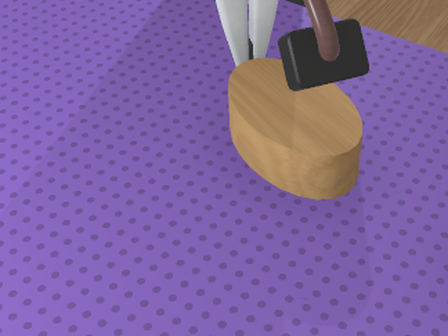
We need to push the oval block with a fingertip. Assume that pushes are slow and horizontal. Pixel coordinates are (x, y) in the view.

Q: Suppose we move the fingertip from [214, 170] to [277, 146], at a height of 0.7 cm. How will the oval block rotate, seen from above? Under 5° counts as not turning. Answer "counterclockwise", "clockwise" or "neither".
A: neither

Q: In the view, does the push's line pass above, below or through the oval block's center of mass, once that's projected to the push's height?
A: Through it

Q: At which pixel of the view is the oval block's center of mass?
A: [292, 125]

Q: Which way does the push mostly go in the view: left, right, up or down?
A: right
